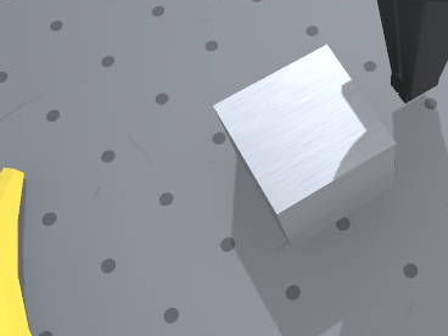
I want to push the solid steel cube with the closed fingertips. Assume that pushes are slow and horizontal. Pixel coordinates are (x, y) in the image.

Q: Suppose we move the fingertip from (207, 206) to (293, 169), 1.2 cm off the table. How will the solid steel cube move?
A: It slides along with almost no turn.

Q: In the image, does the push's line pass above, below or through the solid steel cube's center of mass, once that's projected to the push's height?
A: Through it

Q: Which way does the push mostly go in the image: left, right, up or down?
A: right
